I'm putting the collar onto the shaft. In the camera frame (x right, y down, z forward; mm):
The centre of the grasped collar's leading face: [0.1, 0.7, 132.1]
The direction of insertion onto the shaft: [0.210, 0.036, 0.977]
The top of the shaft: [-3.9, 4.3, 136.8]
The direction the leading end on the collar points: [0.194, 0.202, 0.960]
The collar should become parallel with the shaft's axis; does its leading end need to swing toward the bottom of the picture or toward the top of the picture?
up
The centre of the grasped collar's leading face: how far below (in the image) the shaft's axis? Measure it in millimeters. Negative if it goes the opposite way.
-3.4
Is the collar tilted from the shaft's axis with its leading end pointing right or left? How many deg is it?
1° left
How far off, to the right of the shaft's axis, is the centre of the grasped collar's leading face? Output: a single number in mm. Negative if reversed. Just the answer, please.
5.0
